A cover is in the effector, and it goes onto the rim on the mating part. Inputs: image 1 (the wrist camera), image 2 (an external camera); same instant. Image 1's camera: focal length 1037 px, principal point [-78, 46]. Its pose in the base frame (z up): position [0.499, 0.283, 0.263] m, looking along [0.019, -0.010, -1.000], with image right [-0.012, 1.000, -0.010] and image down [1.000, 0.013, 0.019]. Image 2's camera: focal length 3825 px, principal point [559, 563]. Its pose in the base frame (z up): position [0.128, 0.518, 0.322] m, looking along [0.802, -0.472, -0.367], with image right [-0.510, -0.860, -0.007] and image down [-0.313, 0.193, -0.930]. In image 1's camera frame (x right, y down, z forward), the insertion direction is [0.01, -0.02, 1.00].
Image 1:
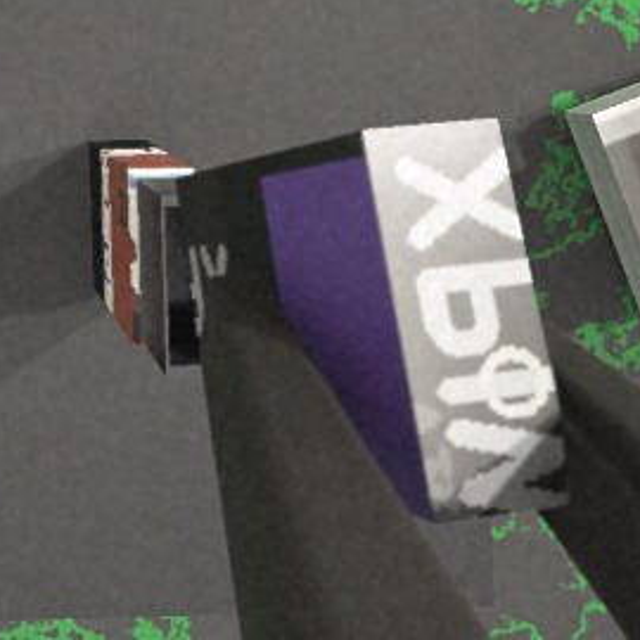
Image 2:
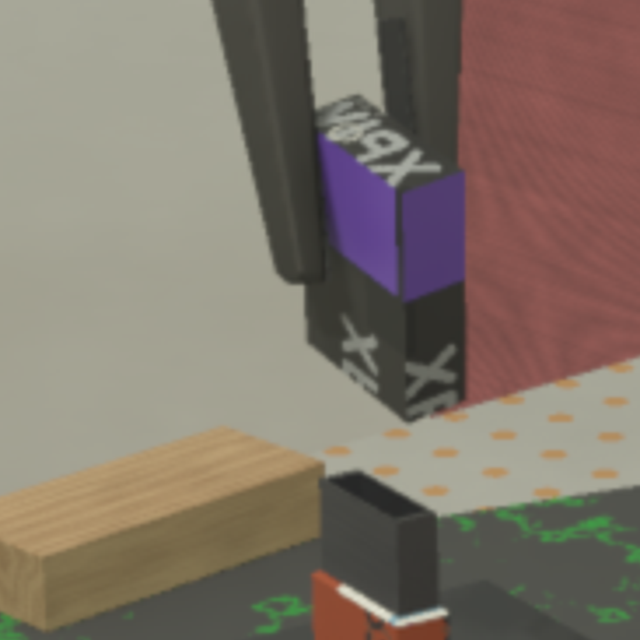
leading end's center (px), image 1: [239, 298]
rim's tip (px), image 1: [191, 285]
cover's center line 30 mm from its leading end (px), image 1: [442, 310]
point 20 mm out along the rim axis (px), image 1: [249, 343]
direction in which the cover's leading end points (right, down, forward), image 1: [-0.11, 0.21, 0.97]
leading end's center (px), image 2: [385, 372]
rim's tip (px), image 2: [377, 495]
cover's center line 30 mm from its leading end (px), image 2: [380, 160]
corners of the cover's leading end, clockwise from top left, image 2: [306, 344], [365, 321], [467, 402], [407, 426]
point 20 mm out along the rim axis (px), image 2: [373, 342]
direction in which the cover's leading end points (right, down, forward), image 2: [-0.01, 0.80, 0.60]
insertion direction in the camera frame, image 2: [0.01, 0.93, 0.37]
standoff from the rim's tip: 16.9 mm
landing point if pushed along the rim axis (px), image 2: [388, 502]
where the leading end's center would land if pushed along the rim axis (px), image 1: [191, 256]

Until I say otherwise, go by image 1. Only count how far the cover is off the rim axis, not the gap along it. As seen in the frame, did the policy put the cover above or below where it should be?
Above

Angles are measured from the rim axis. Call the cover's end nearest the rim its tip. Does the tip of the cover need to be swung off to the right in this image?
Yes.

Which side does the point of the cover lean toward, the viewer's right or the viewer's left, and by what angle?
The viewer's left, 7.1°

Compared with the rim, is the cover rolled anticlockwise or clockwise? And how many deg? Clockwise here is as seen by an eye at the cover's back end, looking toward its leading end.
anticlockwise, 3.0°

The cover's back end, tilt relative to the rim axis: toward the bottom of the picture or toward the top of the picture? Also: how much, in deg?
up, 13.2°

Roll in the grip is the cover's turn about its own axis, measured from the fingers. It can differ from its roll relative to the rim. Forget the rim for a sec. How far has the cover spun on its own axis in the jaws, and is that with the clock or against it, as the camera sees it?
8.1 degrees against the clock

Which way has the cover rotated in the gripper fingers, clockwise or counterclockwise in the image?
Counterclockwise

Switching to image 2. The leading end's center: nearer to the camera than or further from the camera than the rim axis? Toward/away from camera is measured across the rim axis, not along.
nearer

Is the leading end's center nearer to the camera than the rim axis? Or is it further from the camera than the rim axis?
nearer
